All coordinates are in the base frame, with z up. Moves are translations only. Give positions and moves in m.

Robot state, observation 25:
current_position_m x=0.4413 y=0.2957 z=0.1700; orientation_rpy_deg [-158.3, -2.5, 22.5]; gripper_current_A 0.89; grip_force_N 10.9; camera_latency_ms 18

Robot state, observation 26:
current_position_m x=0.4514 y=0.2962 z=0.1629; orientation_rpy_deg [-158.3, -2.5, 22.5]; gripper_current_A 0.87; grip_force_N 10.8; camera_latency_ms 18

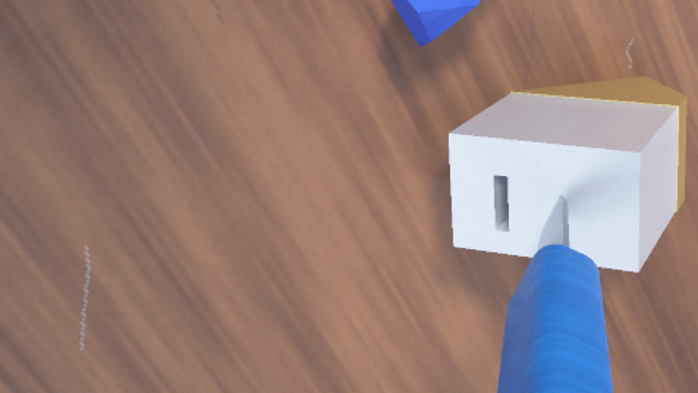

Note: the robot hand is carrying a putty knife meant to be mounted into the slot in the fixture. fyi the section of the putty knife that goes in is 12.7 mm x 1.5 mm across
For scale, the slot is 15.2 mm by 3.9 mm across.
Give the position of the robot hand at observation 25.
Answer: x=0.4413 y=0.2957 z=0.1700
